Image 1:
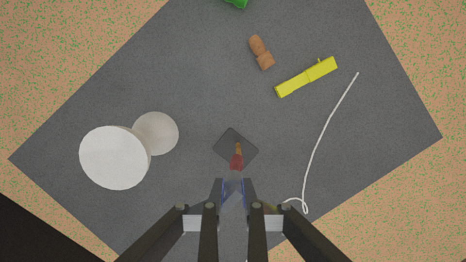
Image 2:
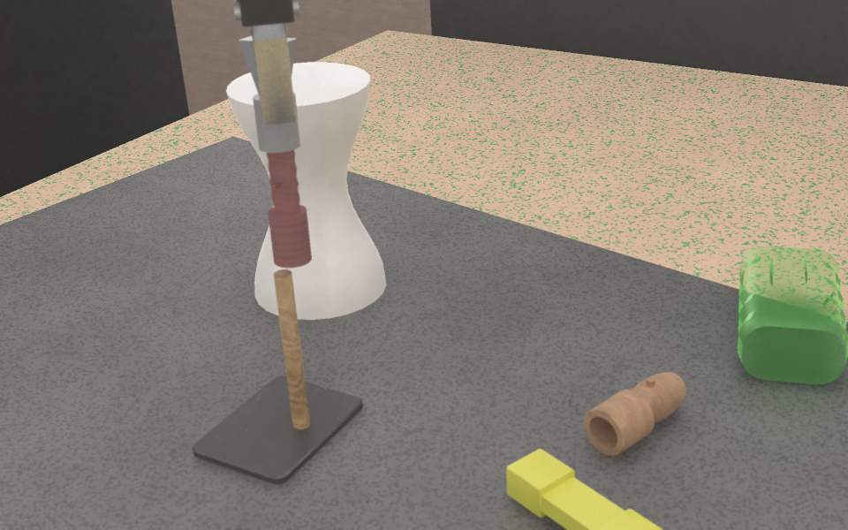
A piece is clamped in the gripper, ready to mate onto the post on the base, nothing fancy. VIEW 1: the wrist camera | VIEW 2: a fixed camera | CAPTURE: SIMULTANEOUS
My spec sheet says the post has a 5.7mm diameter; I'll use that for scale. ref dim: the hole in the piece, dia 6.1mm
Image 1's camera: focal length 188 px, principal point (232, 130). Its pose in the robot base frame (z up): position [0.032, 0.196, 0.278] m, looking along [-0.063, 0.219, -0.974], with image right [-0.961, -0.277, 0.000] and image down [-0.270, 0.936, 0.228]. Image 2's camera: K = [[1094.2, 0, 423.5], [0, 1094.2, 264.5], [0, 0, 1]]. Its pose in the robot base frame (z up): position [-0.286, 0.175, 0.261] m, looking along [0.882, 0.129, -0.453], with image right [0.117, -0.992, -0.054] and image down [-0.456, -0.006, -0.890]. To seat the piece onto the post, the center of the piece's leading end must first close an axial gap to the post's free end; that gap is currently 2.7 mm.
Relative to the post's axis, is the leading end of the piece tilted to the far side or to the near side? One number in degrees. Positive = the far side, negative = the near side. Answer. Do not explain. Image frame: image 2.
-4

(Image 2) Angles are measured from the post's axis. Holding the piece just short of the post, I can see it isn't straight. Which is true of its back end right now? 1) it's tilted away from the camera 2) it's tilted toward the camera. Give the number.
1

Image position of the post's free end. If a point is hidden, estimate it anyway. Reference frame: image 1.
(239, 162)

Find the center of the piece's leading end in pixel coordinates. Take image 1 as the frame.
(237, 159)

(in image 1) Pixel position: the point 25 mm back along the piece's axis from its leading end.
(235, 170)

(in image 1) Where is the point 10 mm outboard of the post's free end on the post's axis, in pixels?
(239, 166)

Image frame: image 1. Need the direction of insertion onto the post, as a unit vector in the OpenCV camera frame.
[0.00, -0.23, 0.97]

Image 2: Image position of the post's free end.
(282, 273)

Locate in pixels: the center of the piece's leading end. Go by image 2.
(293, 261)

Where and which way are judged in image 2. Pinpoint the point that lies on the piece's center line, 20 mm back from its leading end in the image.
(286, 200)

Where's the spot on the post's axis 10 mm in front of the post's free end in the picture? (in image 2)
(278, 244)

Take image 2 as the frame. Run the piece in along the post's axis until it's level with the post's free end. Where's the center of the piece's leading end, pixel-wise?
(293, 268)

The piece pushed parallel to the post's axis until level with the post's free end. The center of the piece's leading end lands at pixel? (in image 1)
(237, 158)
